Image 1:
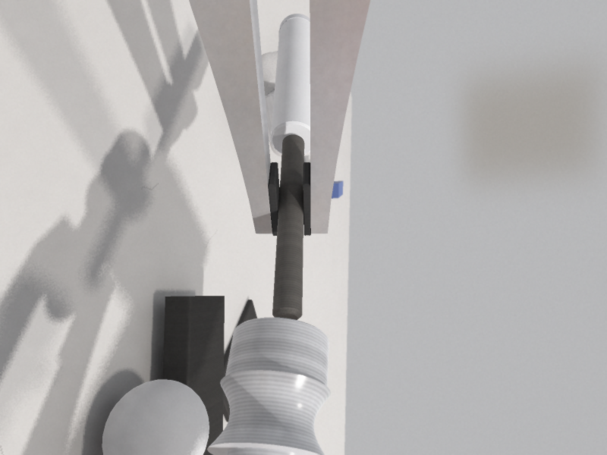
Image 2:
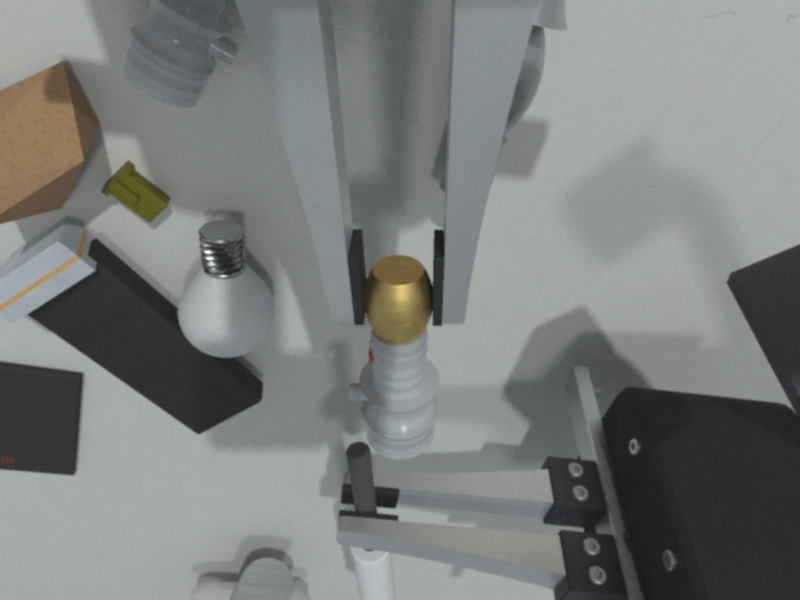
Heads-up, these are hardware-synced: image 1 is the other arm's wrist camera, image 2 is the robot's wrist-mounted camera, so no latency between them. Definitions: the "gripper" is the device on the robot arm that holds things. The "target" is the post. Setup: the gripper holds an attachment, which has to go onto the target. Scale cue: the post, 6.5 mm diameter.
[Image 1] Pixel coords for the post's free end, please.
(287, 318)
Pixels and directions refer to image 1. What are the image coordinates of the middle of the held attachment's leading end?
(281, 337)
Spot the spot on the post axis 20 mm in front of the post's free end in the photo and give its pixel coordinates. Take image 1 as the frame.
(283, 417)
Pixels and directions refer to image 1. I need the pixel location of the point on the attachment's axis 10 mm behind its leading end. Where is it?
(274, 394)
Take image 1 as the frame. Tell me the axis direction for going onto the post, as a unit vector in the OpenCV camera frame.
[0.01, -0.80, 0.60]
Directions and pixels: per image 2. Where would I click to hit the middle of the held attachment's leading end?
(400, 430)
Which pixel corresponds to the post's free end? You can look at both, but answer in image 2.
(357, 450)
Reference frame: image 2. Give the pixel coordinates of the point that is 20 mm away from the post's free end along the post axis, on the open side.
(351, 404)
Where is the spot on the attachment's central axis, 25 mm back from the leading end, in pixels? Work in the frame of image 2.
(399, 361)
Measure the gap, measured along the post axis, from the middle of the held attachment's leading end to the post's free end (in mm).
9.1
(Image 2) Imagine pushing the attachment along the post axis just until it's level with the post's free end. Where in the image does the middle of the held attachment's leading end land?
(400, 450)
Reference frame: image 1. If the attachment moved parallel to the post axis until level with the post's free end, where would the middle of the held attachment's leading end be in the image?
(283, 293)
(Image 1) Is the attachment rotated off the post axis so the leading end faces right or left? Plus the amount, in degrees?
4° right
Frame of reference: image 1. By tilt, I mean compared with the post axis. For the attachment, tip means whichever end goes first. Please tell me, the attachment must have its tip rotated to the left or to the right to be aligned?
To the left.
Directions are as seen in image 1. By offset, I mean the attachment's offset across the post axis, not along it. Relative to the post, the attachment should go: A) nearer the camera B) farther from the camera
B
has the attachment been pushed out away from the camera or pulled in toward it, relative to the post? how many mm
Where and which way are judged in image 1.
pulled in toward the camera, 11.3 mm
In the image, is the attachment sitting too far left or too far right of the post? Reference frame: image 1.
Left
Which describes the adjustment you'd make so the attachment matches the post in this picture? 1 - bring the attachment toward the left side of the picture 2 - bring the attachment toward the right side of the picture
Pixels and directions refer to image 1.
2
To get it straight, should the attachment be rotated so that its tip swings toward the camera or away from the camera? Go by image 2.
Away from the camera
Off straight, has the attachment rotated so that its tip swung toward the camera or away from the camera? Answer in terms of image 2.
Toward the camera
